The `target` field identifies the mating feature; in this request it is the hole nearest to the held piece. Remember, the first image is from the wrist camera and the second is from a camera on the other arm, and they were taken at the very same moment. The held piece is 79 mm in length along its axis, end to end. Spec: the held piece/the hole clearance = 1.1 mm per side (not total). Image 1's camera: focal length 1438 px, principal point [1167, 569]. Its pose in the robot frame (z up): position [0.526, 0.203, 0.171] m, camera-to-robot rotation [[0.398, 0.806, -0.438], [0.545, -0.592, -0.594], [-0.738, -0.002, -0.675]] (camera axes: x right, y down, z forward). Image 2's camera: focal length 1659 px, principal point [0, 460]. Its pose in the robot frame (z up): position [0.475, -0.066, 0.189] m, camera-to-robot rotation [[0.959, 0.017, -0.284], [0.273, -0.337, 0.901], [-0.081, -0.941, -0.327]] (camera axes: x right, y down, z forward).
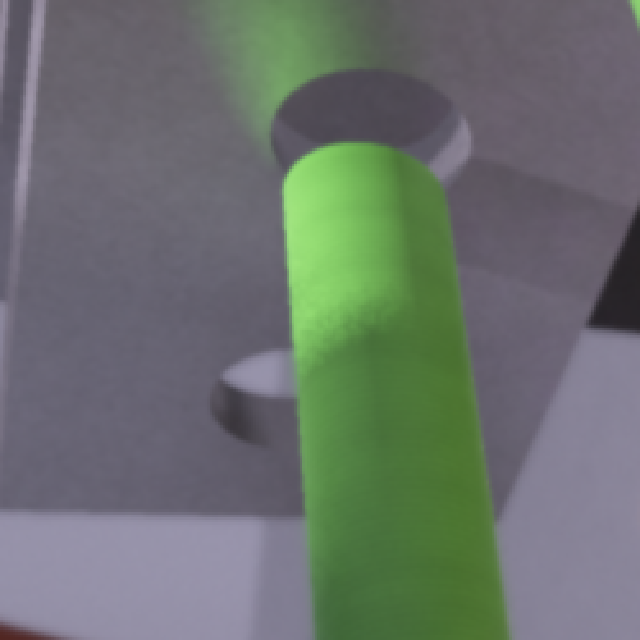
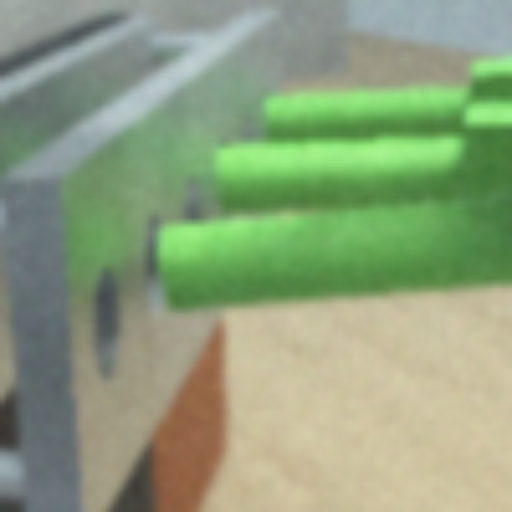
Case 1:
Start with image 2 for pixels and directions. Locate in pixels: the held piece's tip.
[168, 270]
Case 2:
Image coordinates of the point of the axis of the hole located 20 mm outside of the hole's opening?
[321, 262]
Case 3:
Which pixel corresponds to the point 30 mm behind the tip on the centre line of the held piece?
[425, 248]
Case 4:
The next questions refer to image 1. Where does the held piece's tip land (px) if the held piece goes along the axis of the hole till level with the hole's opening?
[362, 178]
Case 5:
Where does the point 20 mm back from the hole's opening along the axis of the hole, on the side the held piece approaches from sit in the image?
[422, 352]
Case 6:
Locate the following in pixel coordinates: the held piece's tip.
[367, 200]
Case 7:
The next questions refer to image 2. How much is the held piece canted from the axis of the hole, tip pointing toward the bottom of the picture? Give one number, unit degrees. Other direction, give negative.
4
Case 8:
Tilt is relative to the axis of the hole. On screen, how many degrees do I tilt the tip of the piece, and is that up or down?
4°, up
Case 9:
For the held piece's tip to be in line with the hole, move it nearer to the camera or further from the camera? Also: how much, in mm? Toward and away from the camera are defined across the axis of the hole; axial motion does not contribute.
further, 3.4 mm
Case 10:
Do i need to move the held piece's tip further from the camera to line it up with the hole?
yes
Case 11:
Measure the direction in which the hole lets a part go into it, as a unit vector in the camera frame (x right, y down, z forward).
[-0.96, -0.02, 0.28]
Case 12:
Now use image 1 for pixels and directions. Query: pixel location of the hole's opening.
[374, 142]
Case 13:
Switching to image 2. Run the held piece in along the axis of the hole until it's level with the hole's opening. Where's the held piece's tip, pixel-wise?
[150, 270]
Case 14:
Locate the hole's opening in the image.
[155, 265]
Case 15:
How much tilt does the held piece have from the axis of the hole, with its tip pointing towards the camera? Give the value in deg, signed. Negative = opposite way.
-1
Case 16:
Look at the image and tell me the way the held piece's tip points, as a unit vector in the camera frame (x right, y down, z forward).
[-0.95, 0.05, 0.31]
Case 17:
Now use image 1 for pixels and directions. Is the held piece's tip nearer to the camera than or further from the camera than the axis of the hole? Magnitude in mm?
further, 3.2 mm
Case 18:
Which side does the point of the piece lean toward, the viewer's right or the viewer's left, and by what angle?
The viewer's right, 4°
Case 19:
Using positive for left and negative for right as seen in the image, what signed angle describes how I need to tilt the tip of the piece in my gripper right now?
4°
